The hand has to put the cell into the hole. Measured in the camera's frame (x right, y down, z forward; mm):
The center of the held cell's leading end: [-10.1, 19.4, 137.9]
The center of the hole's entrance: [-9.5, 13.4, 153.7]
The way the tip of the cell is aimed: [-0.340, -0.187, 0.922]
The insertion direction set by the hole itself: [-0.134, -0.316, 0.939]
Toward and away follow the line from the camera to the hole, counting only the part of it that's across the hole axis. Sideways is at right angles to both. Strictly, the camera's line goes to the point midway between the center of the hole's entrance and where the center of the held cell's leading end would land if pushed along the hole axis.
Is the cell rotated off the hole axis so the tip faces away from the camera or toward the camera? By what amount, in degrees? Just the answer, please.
5° away
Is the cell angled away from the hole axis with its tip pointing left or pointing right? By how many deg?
13° left
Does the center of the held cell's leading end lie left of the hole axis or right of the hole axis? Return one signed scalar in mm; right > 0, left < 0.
-2.9
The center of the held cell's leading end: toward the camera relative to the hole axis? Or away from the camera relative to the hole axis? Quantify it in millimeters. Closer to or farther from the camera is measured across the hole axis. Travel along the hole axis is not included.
0.3 mm away
